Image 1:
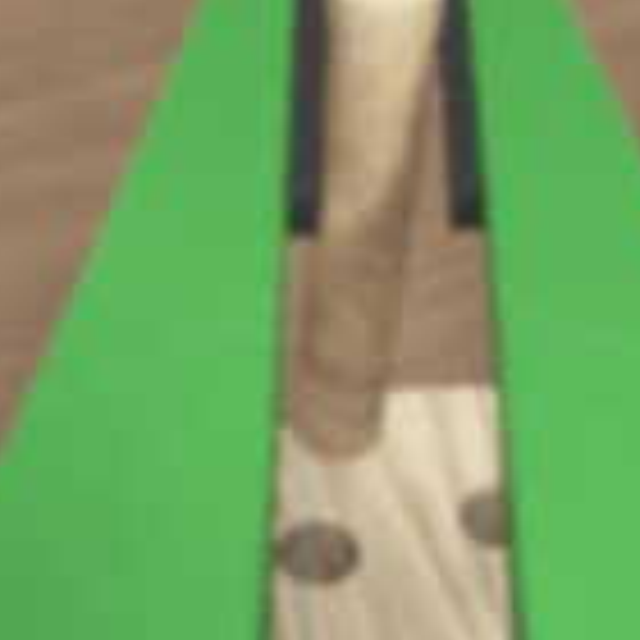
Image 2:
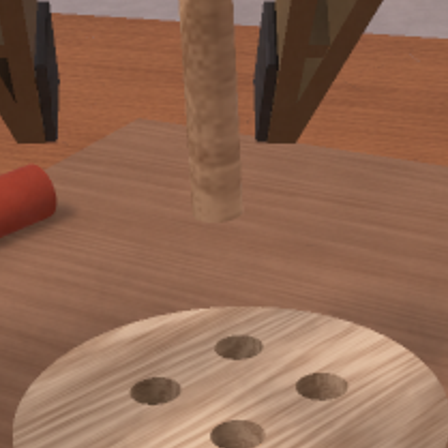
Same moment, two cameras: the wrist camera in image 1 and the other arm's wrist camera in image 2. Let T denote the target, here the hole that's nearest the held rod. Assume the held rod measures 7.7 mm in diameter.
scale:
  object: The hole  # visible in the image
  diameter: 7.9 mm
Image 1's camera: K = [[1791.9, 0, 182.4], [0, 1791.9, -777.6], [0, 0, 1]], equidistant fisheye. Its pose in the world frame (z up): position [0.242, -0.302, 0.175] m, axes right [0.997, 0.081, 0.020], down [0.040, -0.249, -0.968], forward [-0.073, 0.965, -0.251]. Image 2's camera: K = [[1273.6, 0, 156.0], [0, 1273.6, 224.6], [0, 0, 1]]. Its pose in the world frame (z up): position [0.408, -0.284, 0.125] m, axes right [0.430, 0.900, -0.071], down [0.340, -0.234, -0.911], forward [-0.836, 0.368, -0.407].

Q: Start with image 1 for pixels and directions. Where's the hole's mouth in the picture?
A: [318, 553]
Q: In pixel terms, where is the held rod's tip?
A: [335, 428]
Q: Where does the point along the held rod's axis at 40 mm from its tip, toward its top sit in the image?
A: [375, 98]
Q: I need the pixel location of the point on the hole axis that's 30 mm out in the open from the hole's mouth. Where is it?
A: [342, 367]
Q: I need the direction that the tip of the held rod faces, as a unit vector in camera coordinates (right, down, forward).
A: [-0.02, 0.97, 0.25]
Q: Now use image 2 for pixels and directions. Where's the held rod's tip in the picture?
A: [217, 212]
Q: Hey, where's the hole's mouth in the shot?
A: [238, 347]
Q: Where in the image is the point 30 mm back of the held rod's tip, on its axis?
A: [206, 19]
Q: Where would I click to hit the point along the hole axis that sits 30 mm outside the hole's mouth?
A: [229, 173]
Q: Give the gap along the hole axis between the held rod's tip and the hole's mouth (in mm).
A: 24.2 mm
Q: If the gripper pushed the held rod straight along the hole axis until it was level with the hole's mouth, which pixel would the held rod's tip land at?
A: [225, 351]
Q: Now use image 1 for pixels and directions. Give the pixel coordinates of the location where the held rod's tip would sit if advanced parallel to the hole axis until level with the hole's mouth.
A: [316, 572]
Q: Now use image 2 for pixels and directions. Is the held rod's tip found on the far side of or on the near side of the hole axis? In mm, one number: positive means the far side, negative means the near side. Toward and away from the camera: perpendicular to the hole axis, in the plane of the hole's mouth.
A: -1.0
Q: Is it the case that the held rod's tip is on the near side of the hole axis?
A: yes
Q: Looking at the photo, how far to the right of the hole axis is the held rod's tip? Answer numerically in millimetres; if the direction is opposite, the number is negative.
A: -2.1
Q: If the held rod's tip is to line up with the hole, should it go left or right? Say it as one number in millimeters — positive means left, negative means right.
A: -2.1
